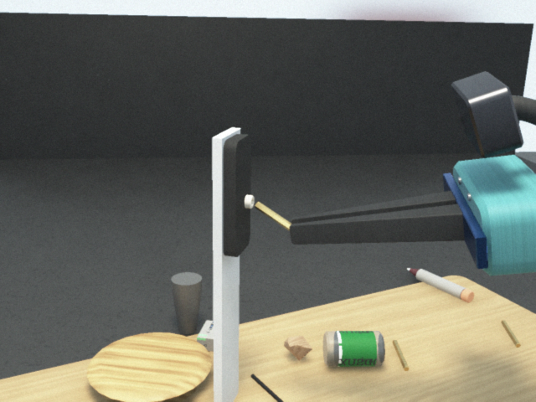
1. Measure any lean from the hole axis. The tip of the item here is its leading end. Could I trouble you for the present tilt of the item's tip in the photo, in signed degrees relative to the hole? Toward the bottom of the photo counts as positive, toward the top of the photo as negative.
-26°
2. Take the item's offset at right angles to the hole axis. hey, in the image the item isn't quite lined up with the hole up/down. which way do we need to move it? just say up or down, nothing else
up
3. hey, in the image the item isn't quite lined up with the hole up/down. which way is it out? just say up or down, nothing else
down
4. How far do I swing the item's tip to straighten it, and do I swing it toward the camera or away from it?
9°, toward the camera
